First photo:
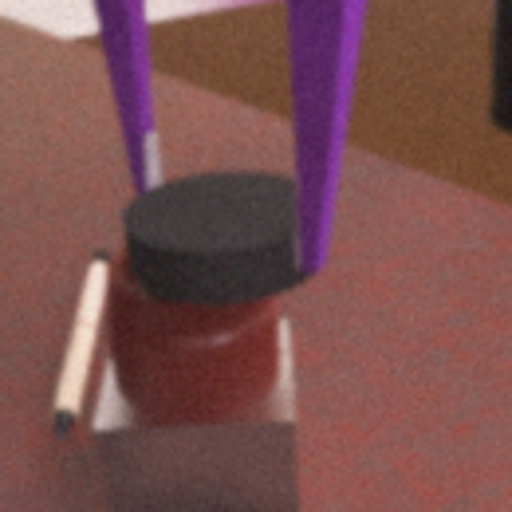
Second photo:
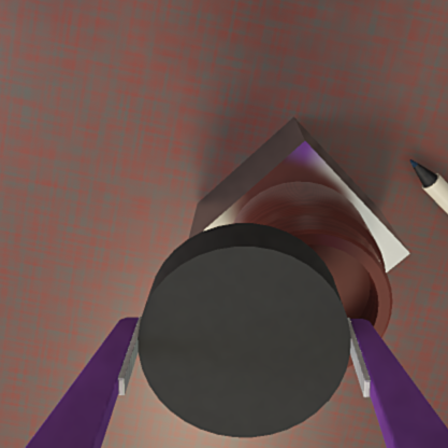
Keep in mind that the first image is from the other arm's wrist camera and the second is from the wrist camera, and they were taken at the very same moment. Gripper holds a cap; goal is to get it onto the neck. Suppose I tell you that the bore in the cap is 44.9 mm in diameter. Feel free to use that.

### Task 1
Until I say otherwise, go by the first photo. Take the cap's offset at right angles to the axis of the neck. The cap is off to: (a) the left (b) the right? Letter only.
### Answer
b
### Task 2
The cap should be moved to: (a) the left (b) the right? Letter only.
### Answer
a
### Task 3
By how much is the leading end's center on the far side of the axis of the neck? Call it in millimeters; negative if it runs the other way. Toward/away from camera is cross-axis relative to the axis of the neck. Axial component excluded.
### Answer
-15.4
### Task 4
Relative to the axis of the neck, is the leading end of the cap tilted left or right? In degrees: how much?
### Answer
Right, 1°
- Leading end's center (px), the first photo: (226,257)
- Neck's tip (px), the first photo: (186,260)
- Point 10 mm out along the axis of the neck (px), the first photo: (183,226)
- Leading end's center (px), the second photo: (243,312)
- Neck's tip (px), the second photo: (311,307)
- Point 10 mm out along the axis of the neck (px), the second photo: (316,328)
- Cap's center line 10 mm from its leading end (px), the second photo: (244,336)
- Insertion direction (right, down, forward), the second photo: [0.01, -0.21, 0.98]
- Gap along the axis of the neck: 7.4 mm
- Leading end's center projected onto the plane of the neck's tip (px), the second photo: (244,297)
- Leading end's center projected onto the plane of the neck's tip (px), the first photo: (228,283)
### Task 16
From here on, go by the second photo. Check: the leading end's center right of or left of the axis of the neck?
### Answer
Left
